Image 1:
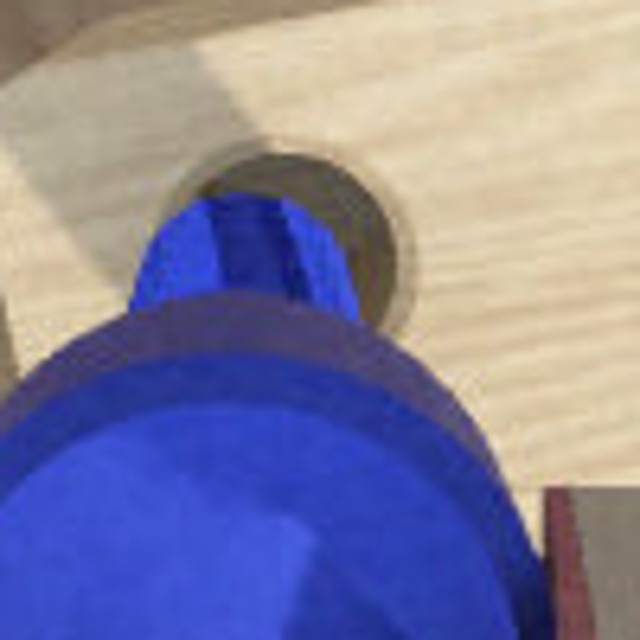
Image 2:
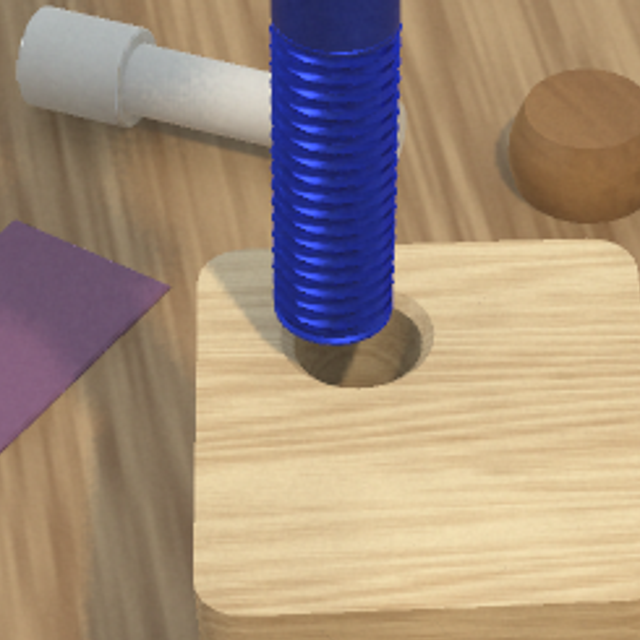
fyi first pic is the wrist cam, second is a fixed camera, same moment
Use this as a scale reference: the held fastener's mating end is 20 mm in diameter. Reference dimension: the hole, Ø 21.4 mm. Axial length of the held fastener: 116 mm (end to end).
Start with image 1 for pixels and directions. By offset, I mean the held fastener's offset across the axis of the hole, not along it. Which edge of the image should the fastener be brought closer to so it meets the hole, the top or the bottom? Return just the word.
top
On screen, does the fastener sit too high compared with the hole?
No
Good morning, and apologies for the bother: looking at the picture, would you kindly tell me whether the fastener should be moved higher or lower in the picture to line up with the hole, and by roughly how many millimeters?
Higher, by 1.4 mm
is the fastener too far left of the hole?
yes
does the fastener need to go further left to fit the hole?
no
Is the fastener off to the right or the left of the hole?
It's off to the left.
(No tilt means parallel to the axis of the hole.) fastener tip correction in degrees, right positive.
3
